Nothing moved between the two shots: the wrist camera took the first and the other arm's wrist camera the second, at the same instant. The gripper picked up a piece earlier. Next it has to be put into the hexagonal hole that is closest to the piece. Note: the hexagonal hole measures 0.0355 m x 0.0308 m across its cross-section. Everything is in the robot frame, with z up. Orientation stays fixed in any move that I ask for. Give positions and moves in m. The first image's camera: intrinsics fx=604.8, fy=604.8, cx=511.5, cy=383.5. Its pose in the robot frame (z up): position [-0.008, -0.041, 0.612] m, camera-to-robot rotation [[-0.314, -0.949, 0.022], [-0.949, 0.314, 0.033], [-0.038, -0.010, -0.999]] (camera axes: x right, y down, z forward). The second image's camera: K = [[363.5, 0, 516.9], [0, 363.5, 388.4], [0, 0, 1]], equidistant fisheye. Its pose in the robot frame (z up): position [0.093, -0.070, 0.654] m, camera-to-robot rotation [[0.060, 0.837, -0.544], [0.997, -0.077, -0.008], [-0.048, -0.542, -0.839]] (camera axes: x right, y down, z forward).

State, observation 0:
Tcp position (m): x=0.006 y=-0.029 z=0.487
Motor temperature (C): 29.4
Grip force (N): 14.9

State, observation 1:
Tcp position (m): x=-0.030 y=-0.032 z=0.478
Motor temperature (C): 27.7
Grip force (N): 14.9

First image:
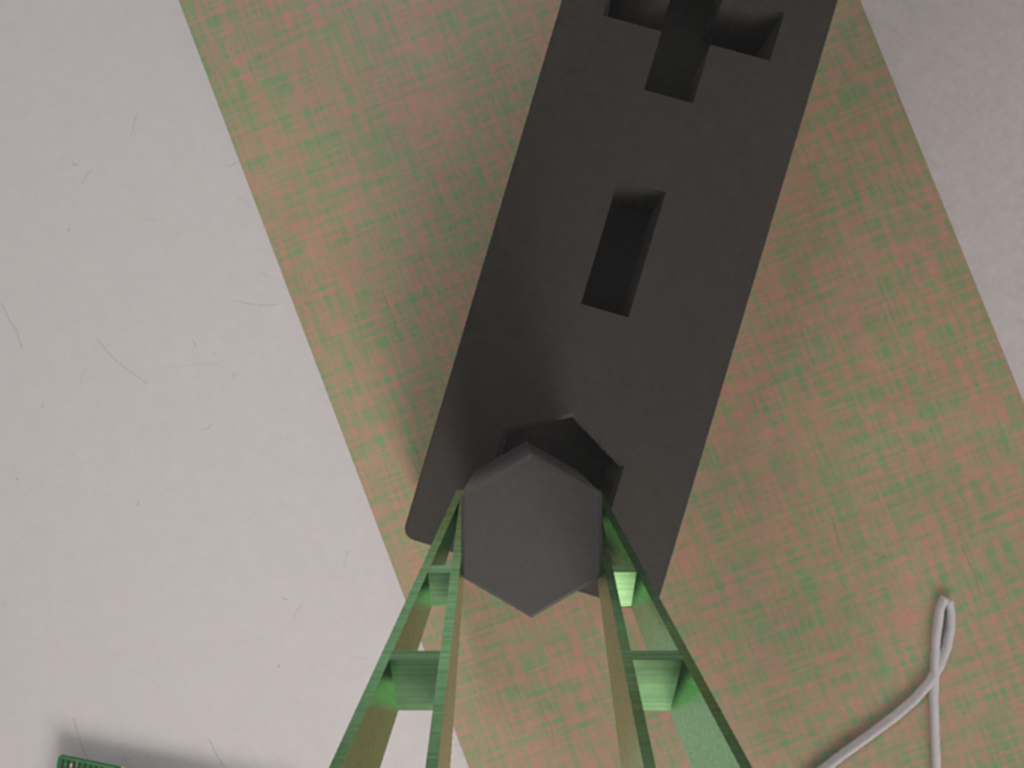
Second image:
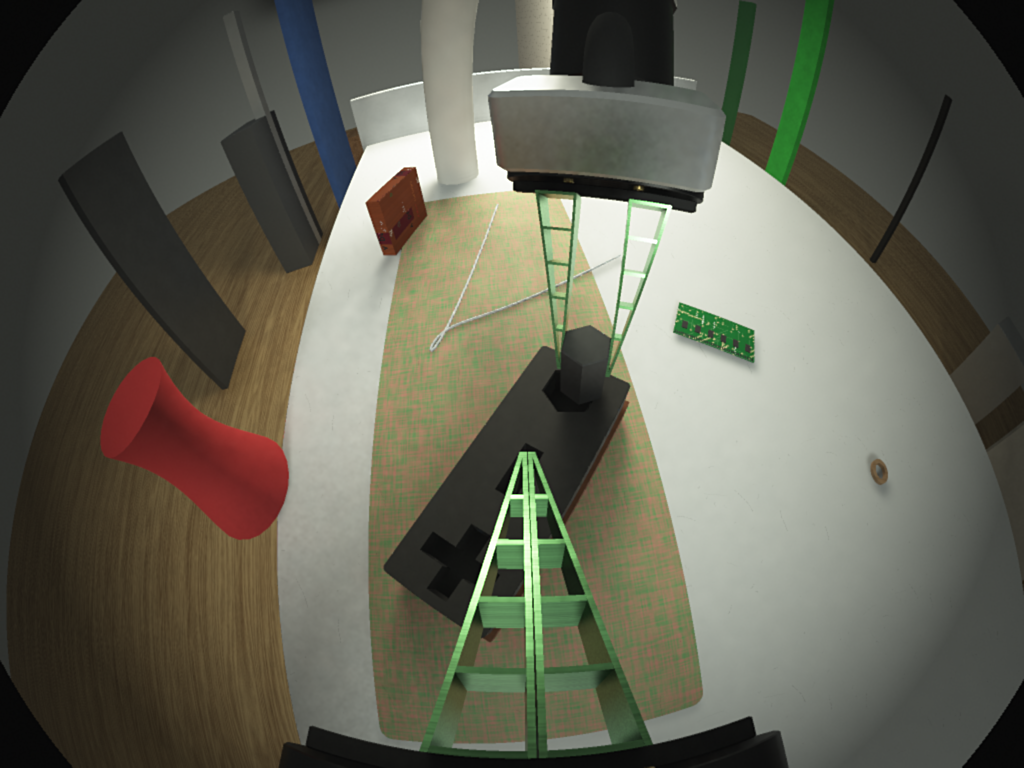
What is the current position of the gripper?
x=-0.030 y=-0.032 z=0.478
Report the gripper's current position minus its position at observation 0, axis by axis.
x=-0.036 y=-0.003 z=-0.009
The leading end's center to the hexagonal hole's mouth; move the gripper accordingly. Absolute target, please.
x=-0.028 y=-0.040 z=0.476
